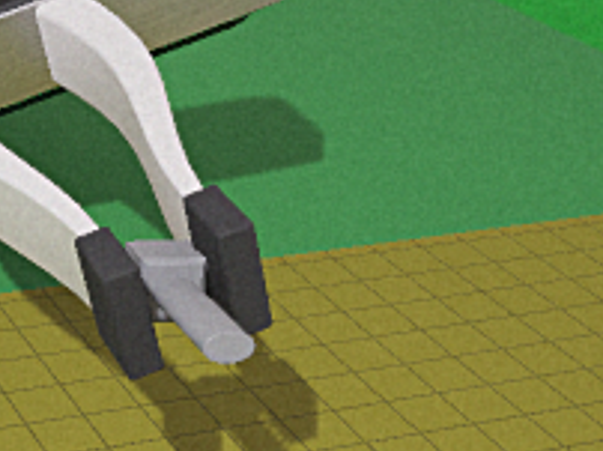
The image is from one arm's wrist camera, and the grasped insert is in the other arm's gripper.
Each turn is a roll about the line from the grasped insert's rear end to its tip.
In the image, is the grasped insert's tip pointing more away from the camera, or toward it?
toward
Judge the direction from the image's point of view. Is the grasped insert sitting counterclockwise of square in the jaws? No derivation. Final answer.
no
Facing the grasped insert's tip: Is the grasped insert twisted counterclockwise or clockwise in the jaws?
clockwise
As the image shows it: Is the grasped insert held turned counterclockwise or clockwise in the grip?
clockwise
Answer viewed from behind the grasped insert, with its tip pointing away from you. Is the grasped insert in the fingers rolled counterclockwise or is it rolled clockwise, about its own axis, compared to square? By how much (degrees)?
counterclockwise, 19°
